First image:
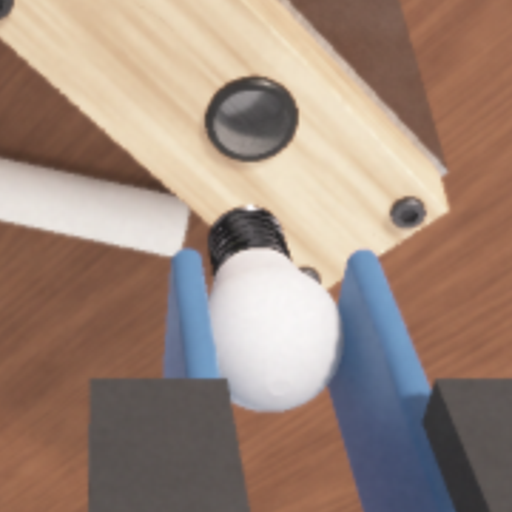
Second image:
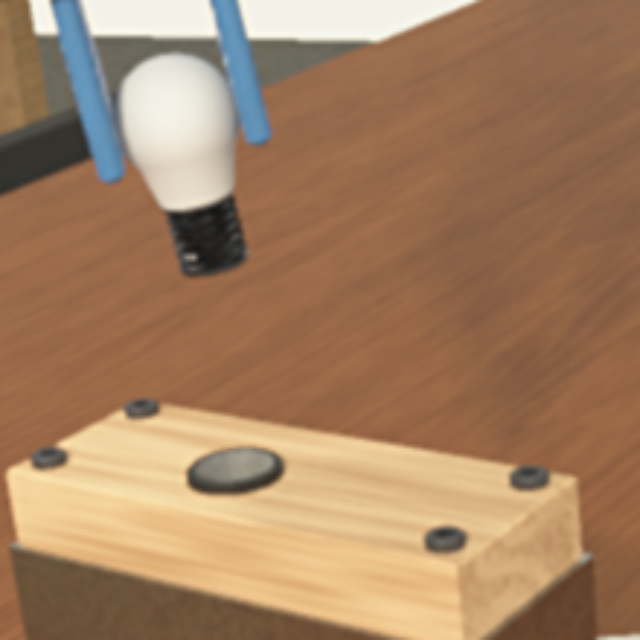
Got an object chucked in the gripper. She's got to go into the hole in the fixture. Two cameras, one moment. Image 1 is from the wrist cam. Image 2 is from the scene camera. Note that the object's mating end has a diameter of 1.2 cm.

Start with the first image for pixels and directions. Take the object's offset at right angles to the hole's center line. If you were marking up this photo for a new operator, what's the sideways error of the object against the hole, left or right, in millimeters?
Left, 1.2 mm
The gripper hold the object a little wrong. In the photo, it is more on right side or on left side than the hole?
Left side
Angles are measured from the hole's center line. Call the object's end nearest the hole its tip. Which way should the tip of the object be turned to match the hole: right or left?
Right
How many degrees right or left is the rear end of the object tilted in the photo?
7° right.
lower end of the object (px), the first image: (244,236)
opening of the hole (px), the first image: (251,123)
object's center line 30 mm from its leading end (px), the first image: (274,363)
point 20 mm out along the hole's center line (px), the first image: (252,183)
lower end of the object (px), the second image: (215,264)
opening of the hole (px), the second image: (234,465)
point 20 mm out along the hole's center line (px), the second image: (219,353)
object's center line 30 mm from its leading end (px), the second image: (168,86)
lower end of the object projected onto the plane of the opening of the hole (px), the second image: (241,464)
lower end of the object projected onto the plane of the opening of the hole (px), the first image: (244,122)
